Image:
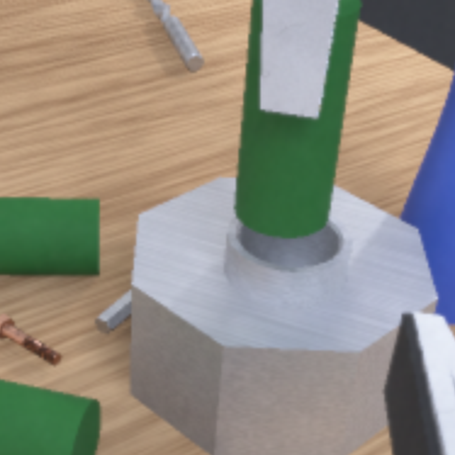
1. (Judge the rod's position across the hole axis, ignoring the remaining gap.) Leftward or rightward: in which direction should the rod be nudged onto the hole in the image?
Rightward
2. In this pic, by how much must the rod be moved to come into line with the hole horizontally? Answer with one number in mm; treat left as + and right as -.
-2.8 mm
